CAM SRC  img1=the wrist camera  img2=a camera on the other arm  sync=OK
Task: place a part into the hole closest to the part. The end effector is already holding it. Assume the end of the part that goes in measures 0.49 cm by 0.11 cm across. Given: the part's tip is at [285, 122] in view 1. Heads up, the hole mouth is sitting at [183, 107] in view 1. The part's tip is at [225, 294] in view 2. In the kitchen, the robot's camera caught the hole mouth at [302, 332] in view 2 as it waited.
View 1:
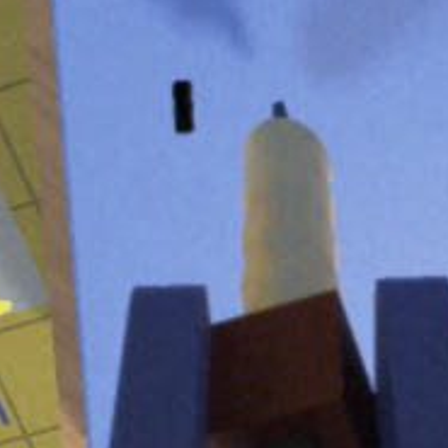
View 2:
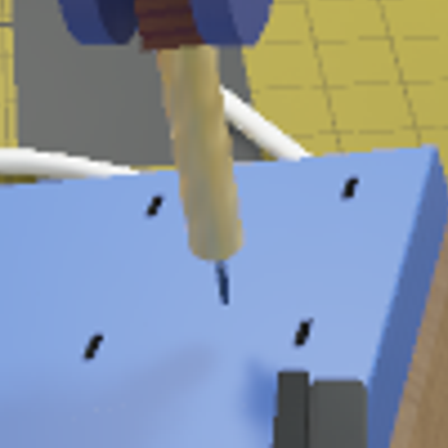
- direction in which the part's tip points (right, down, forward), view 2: [0.10, 0.82, 0.56]
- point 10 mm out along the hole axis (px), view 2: [284, 278]
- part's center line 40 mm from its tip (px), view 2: [185, 45]
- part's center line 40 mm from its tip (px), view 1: [293, 351]
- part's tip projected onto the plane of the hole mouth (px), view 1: [272, 91]
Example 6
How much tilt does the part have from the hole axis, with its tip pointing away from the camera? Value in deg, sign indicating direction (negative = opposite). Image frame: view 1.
-1
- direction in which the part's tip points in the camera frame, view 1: [-0.01, -0.39, 0.92]
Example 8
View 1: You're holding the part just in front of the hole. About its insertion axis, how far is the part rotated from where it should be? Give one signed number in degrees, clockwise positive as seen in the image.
-16°
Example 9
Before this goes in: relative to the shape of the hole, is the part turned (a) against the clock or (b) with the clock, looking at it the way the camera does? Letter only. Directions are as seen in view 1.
a
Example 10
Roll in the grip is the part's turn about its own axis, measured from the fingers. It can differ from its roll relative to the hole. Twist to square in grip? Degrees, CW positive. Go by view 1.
+16°
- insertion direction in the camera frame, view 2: [0.24, 0.78, 0.57]
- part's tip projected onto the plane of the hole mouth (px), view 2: [241, 340]
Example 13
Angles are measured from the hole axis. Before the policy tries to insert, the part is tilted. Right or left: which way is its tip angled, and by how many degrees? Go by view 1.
Right, 9 degrees
